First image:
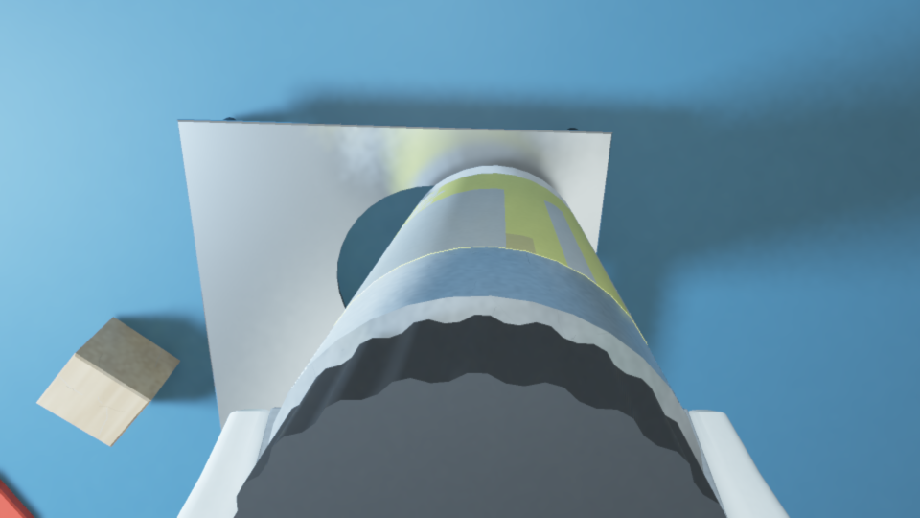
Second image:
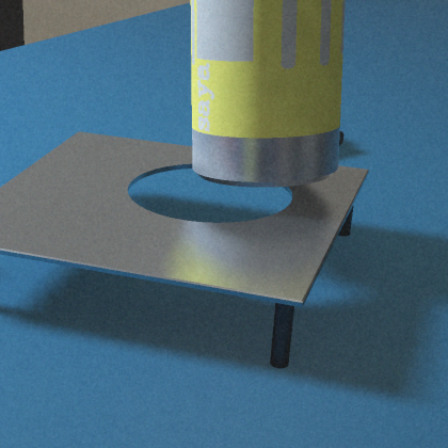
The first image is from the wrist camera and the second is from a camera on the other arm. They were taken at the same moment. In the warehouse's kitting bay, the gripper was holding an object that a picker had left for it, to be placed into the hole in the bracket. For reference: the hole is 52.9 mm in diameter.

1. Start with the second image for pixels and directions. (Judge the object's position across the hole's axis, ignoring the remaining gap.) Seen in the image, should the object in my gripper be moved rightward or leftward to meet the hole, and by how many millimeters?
Leftward, 17.2 mm
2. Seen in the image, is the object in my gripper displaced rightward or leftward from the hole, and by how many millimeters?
Rightward, 17.2 mm
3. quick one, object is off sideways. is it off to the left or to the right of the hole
to the right
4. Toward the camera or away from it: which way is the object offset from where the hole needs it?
Away
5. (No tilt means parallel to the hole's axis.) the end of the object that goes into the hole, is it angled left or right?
right
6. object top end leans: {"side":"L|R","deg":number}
{"side":"L","deg":4}
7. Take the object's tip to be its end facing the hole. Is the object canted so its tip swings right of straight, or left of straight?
Right
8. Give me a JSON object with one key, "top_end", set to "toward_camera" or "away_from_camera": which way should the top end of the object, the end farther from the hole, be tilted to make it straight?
{"top_end": "toward_camera"}
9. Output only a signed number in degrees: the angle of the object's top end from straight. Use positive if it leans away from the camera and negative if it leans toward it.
8
